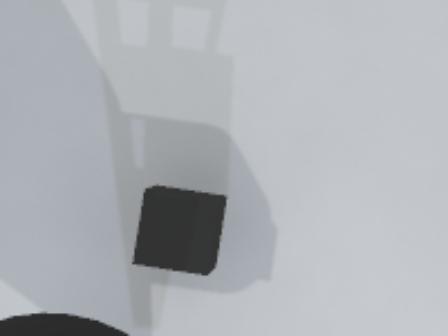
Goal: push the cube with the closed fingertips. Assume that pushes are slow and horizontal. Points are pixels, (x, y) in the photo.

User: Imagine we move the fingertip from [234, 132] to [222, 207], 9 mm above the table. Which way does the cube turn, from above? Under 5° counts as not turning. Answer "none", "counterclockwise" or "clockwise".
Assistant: clockwise
